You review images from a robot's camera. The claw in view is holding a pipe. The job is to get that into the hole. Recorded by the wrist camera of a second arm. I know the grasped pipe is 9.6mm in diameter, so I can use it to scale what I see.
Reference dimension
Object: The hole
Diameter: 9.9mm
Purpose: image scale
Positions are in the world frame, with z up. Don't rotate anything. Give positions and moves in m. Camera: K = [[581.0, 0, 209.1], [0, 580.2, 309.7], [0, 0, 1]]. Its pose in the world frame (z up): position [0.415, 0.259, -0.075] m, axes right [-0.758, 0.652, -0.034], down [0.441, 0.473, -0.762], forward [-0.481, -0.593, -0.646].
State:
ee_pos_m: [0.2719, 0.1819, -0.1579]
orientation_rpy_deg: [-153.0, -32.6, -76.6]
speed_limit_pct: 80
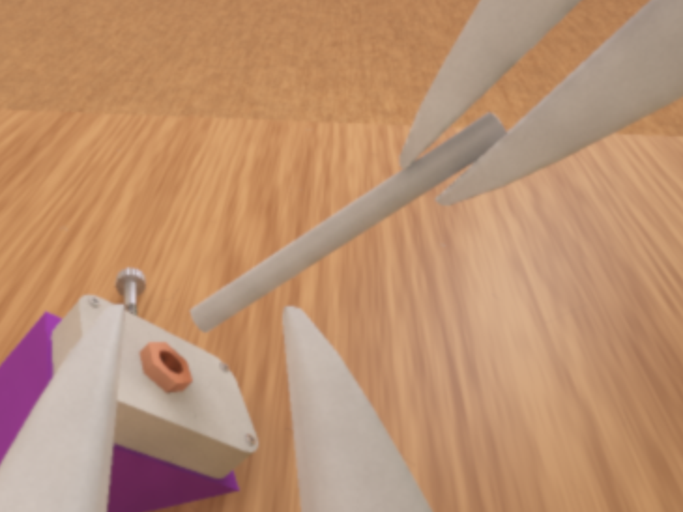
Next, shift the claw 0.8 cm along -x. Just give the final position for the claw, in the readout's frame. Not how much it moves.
[0.2639, 0.1819, -0.1579]
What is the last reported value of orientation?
[-153.0, -32.6, -76.6]
